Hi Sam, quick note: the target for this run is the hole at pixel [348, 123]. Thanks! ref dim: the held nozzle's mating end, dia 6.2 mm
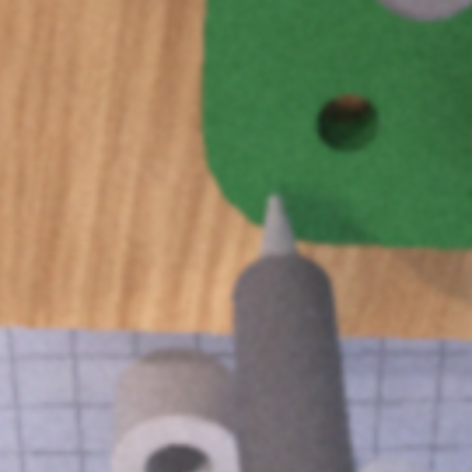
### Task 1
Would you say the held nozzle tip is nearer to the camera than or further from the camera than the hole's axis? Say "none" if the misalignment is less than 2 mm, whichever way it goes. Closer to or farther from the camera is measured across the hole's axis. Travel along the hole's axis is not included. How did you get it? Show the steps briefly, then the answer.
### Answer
Leading end at [275, 199], hole at [348, 123]
Gap along the axis ≈ 6.3 mm
Pushed straight in, it lands at [272, 171]
Its miss has a component of 38.4 px further from the camera
Scale that way ≈ 7.67 px/mm
Offset = 38.4 / 7.67 = 5.0 mm
Answer: Further
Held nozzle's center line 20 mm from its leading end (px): [283, 299]
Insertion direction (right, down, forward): [-0.07, -0.65, 0.76]
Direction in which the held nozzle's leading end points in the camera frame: [-0.07, -0.65, 0.76]
